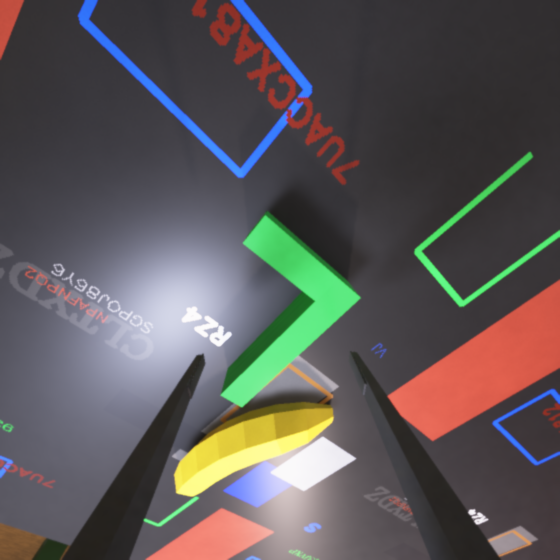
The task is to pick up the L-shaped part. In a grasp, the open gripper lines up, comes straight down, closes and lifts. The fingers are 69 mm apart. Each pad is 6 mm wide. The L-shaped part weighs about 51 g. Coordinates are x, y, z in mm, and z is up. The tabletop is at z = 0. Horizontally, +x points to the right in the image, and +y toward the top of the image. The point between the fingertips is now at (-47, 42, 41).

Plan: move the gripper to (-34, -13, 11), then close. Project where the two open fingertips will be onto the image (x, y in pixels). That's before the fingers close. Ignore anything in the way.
(247, 392) and (346, 390)

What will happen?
A finger hits the L-shaped part on the way in.

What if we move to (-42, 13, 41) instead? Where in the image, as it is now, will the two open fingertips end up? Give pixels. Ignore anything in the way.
(221, 403) and (352, 400)

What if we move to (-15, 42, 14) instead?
(273, 325) and (390, 323)
